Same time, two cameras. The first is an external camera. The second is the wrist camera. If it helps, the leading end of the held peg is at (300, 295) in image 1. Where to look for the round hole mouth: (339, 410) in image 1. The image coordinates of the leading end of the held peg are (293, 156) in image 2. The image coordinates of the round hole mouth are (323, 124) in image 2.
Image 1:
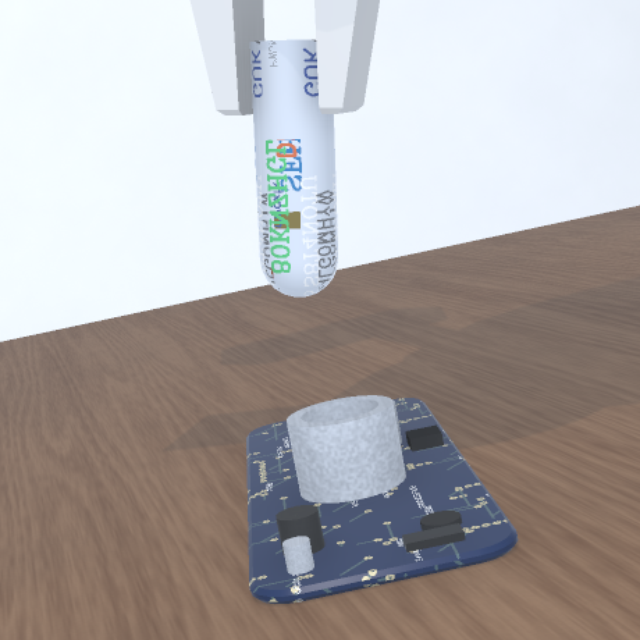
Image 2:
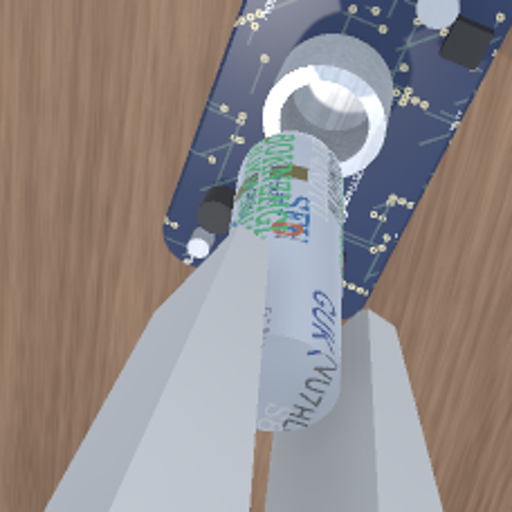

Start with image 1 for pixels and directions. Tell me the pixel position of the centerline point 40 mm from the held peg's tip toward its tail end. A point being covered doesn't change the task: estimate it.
(292, 79)

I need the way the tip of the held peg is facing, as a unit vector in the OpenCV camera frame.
[0.02, 0.98, 0.22]

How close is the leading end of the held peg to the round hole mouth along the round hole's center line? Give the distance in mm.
22.4 mm

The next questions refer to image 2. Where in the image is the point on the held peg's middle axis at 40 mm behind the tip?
(276, 343)

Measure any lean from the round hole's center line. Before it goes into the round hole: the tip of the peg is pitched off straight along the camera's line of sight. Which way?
Toward the lens

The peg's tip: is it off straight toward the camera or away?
Toward, by 3.6°.

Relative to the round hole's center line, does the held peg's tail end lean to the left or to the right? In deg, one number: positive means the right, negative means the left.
8.0

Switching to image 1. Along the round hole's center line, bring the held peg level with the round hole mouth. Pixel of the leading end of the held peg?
(322, 409)

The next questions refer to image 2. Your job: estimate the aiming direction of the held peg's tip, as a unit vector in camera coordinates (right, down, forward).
[0.06, -0.61, 0.79]

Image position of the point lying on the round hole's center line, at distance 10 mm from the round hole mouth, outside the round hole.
(314, 150)

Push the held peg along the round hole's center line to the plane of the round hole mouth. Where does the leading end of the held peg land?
(315, 96)

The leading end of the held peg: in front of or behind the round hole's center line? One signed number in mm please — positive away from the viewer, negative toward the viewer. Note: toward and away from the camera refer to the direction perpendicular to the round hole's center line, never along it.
-4.2

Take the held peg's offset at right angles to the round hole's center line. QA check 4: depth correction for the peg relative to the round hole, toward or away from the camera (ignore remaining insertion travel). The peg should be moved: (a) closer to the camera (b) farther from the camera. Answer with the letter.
b

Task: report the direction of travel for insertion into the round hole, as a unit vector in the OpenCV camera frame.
[0.18, -0.52, 0.83]

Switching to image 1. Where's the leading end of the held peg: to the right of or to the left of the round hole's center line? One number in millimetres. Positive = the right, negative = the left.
-3.2

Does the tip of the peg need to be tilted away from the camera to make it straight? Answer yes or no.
no

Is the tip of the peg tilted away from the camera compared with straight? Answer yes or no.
yes

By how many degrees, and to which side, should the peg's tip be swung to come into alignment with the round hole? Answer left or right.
8.3 degrees, right

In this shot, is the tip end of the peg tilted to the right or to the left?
It's tilted to the left.
